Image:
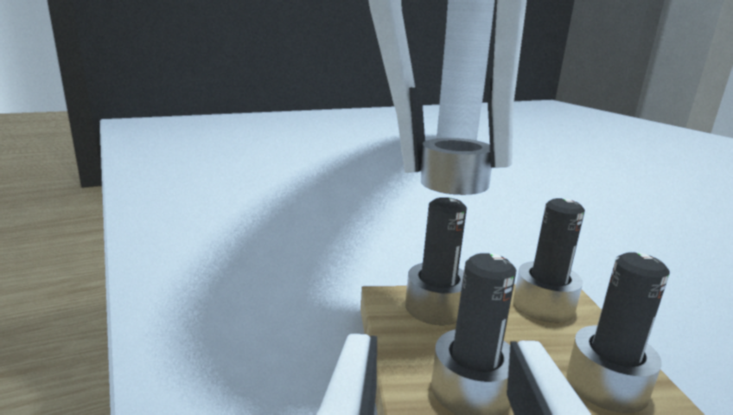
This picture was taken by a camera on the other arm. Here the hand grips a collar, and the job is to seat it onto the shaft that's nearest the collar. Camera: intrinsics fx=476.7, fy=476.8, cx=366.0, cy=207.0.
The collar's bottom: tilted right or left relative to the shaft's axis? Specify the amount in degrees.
right, 2°
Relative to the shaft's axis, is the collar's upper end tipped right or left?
left
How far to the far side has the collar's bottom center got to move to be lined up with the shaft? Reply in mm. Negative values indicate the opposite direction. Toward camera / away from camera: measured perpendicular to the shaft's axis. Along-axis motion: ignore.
0
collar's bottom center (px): (454, 184)
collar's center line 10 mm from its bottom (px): (456, 164)
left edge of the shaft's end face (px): (432, 200)
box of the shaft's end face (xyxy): [432, 197, 463, 208]
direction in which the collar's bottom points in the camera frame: [-0.02, 0.93, 0.36]
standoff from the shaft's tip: 10 mm
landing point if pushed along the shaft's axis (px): (452, 203)
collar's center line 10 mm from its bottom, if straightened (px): (456, 164)
